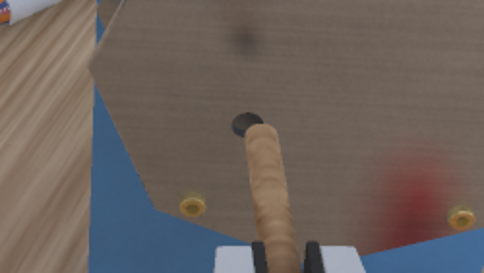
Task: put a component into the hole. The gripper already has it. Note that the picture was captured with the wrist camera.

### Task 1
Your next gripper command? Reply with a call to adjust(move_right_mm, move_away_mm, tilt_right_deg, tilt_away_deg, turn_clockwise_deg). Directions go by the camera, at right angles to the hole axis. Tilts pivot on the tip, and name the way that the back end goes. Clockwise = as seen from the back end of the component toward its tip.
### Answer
adjust(-2.3, 10.2, 0, 0, 0)
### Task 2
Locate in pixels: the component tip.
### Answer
[261, 136]
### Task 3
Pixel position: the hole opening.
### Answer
[247, 125]
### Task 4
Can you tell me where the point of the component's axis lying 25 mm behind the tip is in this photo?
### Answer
[279, 257]
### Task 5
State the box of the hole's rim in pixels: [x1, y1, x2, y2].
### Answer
[231, 112, 263, 137]
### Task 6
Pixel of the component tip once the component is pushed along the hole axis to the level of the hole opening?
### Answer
[253, 84]
